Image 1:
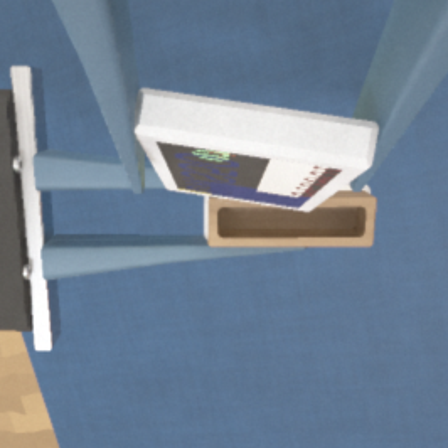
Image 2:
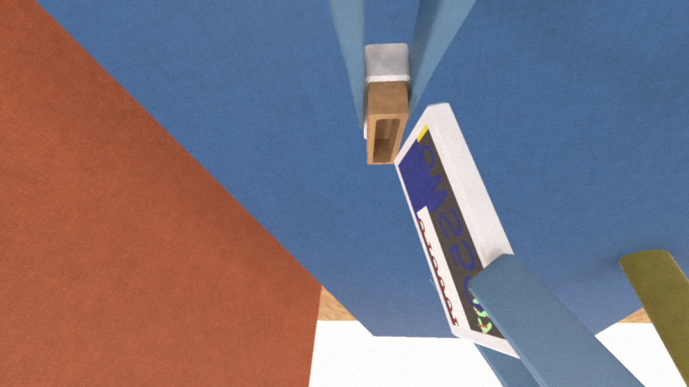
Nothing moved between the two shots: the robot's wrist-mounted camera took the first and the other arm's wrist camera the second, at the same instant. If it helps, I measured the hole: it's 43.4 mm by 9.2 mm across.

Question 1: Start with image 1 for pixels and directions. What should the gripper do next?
Tilt the grasped piece's rear end 15 deg toward the bottom of the picture, pivoting on its leading end. Turn it 9 deg counterclockwise, as seen from its rear end. Move the grasped piece 16 mm right and 11 mm toward the bottom of the picture. Then guide it straight in.
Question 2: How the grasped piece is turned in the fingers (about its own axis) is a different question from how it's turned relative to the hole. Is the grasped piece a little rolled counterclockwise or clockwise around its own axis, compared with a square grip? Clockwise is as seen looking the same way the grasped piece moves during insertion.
Clockwise
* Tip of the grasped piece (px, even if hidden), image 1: (239, 187)
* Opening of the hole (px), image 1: (290, 222)
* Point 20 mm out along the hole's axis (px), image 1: (298, 235)
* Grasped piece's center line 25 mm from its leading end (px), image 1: (243, 173)
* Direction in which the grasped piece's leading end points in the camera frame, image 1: [0.09, -0.08, 0.99]
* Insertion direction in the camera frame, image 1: [0.08, -0.33, 0.94]
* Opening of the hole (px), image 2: (384, 144)
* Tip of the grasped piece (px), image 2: (415, 134)
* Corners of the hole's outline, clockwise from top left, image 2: (376, 119), (400, 118), (390, 162), (372, 162)
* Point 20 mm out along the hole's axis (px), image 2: (385, 186)
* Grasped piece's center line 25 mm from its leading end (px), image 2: (437, 193)
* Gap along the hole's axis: 3 mm
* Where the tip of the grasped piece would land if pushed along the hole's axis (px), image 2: (414, 126)
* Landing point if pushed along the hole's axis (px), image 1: (239, 185)
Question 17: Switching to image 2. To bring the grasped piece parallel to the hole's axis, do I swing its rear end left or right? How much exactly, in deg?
Left, 15 deg
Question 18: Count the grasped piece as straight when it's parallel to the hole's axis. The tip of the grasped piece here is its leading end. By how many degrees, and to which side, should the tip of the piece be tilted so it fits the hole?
15° to the right
